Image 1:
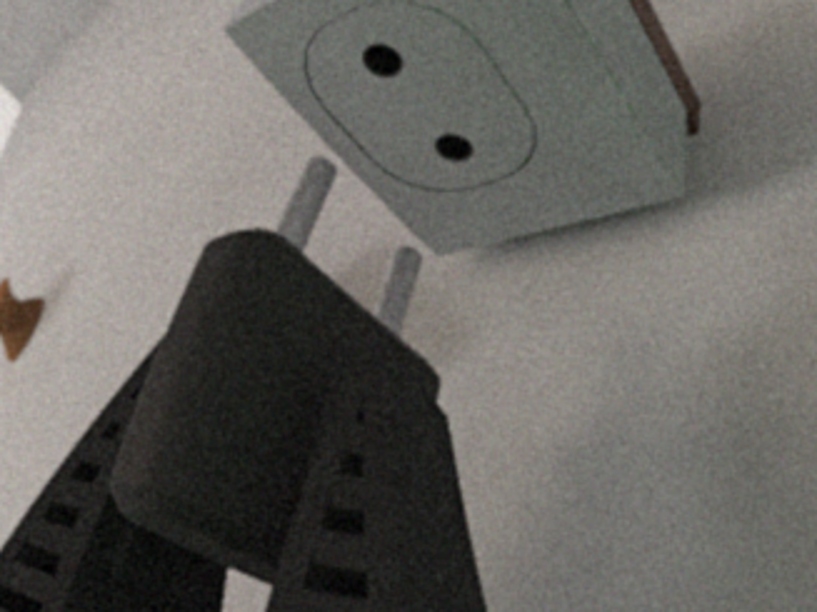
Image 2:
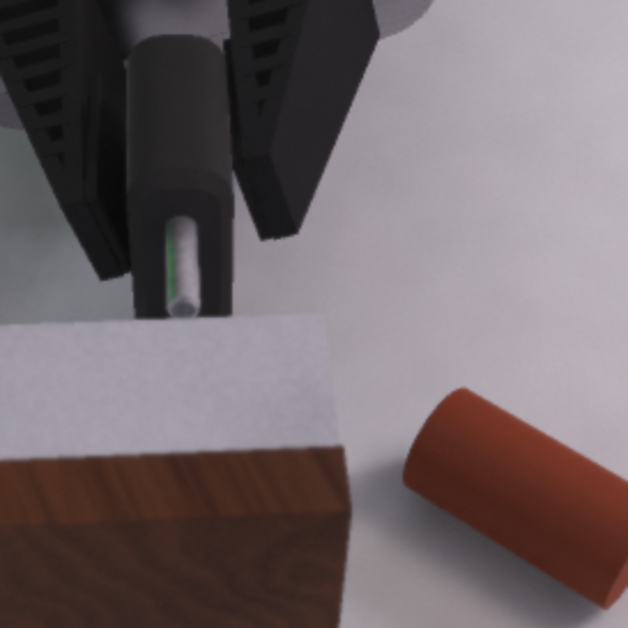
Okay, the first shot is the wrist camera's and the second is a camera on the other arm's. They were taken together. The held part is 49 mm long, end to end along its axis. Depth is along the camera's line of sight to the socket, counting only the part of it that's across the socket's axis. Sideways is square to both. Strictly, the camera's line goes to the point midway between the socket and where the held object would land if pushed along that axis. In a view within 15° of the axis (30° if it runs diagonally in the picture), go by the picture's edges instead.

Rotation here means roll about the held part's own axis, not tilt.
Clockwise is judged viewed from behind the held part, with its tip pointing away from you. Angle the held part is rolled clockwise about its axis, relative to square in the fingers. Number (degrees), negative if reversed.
-17
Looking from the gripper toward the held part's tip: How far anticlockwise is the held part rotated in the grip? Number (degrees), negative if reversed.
+17
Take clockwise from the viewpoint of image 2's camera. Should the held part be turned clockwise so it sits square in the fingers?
no
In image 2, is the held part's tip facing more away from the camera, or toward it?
toward
